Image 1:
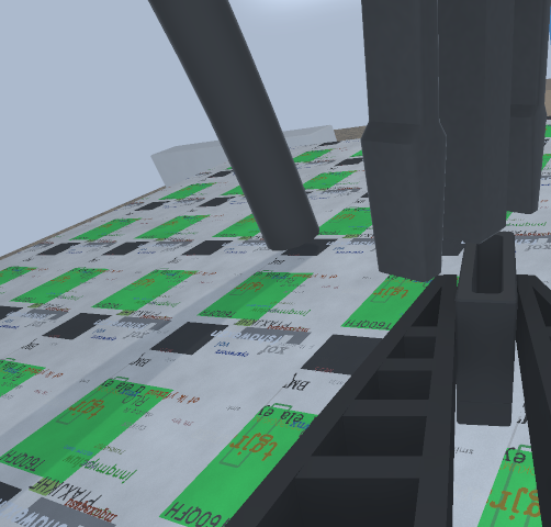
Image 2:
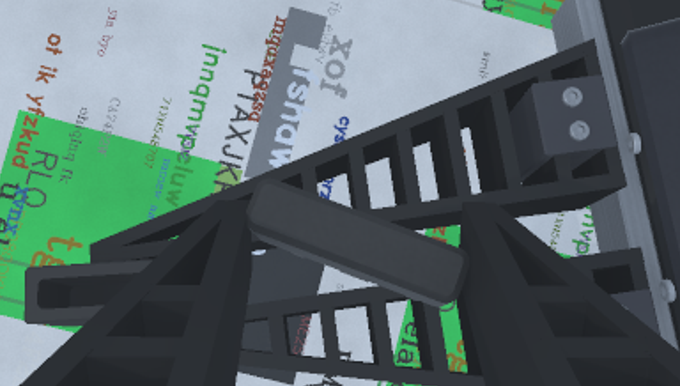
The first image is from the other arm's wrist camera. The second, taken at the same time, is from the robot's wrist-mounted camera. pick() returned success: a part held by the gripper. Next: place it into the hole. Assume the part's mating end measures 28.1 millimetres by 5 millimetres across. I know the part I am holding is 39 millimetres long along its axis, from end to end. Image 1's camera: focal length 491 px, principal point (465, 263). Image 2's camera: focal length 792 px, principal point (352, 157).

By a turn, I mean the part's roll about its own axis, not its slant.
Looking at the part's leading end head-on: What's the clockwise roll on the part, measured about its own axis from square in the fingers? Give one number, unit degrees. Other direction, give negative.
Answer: -21
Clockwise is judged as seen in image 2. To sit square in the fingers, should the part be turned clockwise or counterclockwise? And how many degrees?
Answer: 21 degrees counterclockwise
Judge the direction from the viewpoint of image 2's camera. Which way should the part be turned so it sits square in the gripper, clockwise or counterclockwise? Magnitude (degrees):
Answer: 21 degrees counterclockwise
